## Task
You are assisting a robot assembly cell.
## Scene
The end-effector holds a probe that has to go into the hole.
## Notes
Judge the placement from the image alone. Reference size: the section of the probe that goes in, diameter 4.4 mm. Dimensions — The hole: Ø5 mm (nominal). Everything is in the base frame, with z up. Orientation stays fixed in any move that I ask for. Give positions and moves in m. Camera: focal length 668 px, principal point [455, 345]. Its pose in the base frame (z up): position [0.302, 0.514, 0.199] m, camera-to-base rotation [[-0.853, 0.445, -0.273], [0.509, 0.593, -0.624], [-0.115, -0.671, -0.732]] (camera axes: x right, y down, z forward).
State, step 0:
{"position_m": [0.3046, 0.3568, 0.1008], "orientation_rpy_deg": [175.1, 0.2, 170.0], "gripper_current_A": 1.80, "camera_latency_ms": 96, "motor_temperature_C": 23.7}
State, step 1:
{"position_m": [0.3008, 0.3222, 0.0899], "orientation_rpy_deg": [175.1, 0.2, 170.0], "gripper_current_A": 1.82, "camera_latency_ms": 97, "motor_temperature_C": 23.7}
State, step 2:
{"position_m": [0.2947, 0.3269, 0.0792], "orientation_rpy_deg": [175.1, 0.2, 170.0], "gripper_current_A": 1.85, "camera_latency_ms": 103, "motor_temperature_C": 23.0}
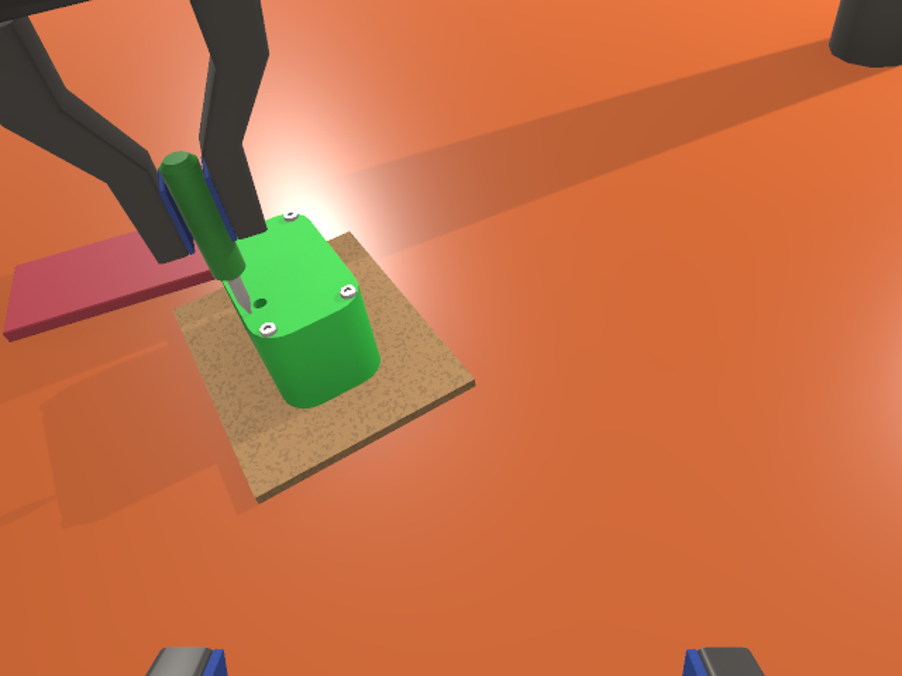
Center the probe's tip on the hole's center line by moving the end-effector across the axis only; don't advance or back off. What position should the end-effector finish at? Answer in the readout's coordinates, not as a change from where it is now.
[0.2901, 0.3238, 0.0792]
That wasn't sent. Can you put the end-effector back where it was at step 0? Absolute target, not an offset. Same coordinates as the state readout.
[0.3046, 0.3568, 0.1008]
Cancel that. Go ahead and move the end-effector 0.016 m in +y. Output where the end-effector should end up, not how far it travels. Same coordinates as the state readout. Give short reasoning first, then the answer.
Now at [0.2947, 0.3269, 0.0792]
Move by [0.0000, 0.0160, 0.0000]
x: 0.2947 + 0.0000 = 0.2947
y: 0.3269 + 0.0160 = 0.3429
z: 0.0792 + 0.0000 = 0.0792
Final answer: [0.2947, 0.3429, 0.0792]
